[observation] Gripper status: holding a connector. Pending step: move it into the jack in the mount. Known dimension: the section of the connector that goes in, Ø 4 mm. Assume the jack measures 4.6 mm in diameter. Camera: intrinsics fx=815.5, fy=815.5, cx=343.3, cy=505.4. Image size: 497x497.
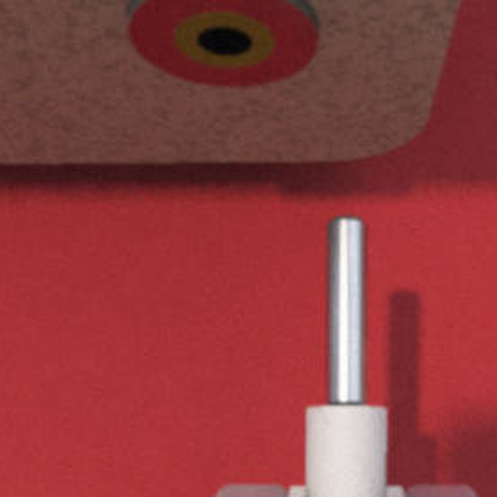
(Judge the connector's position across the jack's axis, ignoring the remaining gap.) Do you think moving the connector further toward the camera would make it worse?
No
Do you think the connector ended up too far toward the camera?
No
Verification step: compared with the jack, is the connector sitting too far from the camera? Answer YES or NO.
YES
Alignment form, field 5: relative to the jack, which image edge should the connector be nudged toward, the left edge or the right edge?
Left edge
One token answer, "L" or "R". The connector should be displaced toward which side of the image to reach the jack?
L
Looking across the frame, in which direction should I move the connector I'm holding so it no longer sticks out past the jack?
To the left.
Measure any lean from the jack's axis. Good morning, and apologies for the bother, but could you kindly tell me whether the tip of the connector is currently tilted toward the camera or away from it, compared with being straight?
Toward
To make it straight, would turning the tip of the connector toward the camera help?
No
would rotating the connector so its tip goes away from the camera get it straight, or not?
yes
